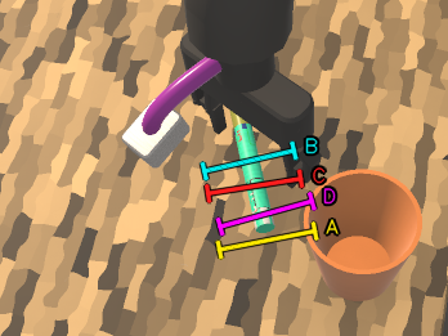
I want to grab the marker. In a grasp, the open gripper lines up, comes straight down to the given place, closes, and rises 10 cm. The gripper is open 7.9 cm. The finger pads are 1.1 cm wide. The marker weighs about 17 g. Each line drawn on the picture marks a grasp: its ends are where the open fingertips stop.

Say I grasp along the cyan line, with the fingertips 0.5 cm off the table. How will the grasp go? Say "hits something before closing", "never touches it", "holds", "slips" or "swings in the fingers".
holds
